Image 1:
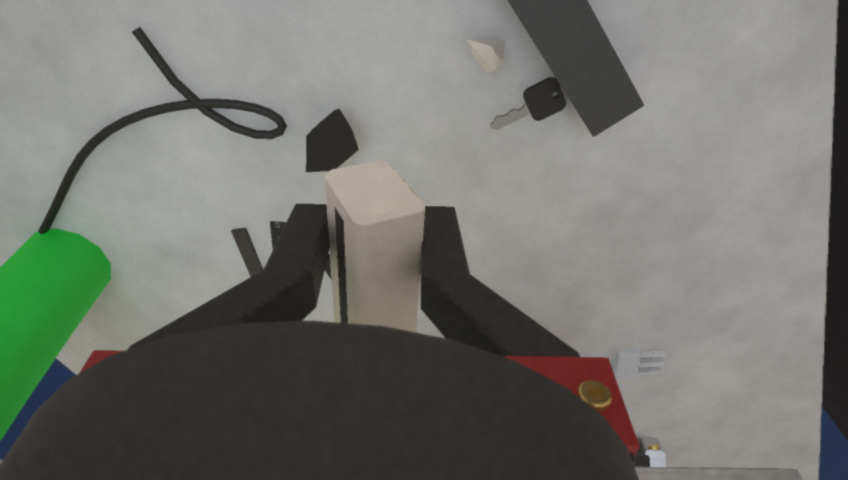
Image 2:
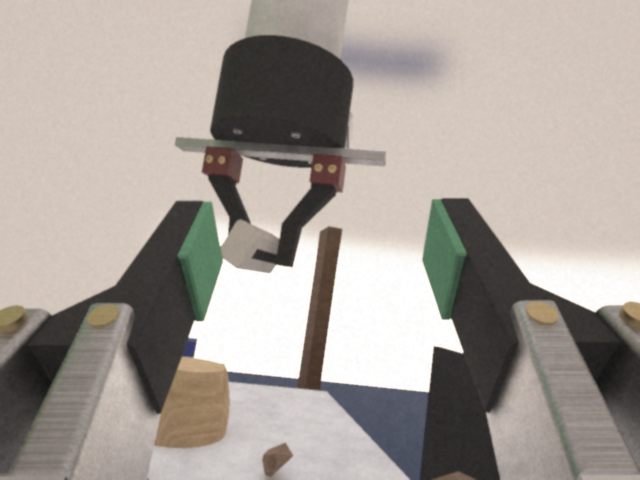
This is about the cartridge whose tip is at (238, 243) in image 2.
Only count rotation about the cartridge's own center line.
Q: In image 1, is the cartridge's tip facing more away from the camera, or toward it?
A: Away
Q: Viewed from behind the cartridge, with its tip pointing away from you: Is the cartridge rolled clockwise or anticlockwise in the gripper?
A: Anticlockwise
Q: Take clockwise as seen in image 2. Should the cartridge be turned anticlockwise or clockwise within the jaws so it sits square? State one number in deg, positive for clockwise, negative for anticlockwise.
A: -26
